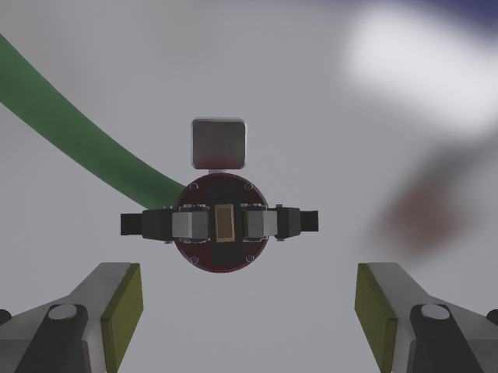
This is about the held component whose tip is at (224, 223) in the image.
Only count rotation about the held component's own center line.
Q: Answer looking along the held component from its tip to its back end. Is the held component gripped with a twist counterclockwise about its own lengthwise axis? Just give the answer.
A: yes

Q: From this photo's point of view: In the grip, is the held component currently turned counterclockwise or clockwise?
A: counterclockwise

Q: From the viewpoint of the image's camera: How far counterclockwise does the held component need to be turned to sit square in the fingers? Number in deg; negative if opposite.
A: -2
